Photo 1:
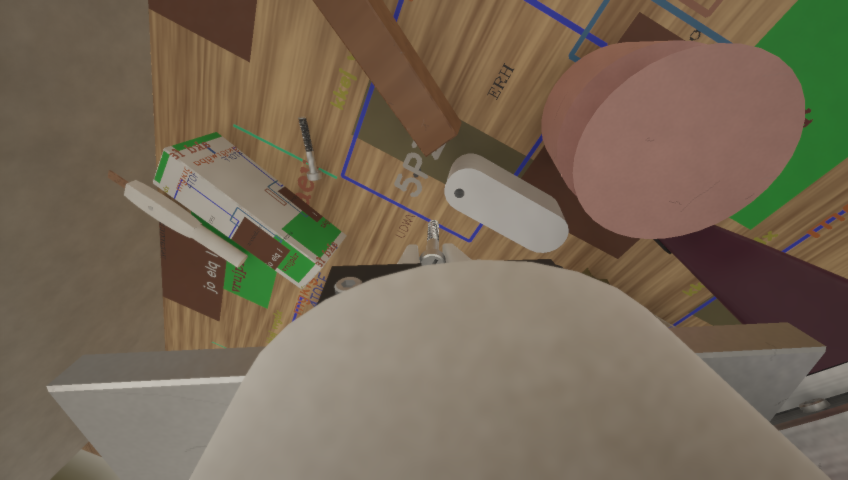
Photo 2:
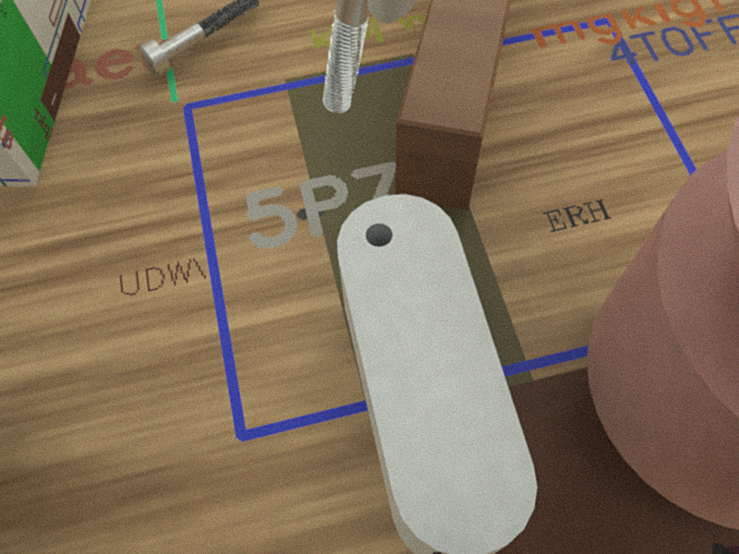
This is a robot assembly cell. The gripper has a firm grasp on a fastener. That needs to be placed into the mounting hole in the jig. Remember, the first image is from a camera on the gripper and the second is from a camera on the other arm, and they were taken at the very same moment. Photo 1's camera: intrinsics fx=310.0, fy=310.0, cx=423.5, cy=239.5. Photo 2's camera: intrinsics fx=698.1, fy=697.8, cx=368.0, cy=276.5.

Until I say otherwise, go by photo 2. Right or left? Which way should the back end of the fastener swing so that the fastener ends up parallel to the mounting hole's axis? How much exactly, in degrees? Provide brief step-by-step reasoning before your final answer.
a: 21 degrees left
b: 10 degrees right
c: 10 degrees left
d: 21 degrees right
Leading end at [337, 102]
10 mm back along its center line: [345, 49]
If it were straight, that would be at [331, 47]
The difference has a component of 13.8 px right
At about 8.19 px/mm, that's 13.8 / 8.19 = 1.7 mm
Its back end leans asin(1.7 / 10) = 10° that way, so its leading end points left
=> c
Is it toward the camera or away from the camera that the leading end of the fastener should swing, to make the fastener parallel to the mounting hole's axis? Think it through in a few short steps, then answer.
If it were straight, the fastener would be seen about 41° from end-on
It's seen about 39° from end-on
Its back end leans 41 - 39 = 2° toward the camera, so its leading end points away from the camera
=> Toward
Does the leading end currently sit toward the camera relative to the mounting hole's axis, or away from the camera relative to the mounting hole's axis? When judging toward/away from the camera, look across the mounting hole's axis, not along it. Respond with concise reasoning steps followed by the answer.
Photo 2: leading end at [337, 102], mounting hole at [379, 234]
Photo 1: leading end at [433, 224], mounting hole at [459, 193]
Let g be the gap along the axis, d the offset away from photo 2's camera, and s the offset to the right in photo 2
s ≈ -5.1 mm
In photo 2 it looks 18.0 mm out along the axis: 0.5 g + 0.86 d + 0.04 s = 18.0
In photo 1 it looks 12.6 mm out along the axis: 0.4 g - 0.45 d - 0.8 s = 12.6
Solving: g = 27.3 mm, d = 5.3 mm
=> Away
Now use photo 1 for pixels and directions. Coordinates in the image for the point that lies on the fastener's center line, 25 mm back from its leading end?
[432, 257]
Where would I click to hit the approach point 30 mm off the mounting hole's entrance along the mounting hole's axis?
[452, 227]
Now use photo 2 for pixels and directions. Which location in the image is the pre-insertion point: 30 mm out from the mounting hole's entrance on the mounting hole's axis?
[376, 117]
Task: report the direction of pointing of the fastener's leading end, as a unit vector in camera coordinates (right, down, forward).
[-0.15, 0.41, 0.90]
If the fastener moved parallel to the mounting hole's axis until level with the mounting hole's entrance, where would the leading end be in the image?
[347, 210]
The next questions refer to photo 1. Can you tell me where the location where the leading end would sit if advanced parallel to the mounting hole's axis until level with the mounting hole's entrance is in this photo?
[442, 194]
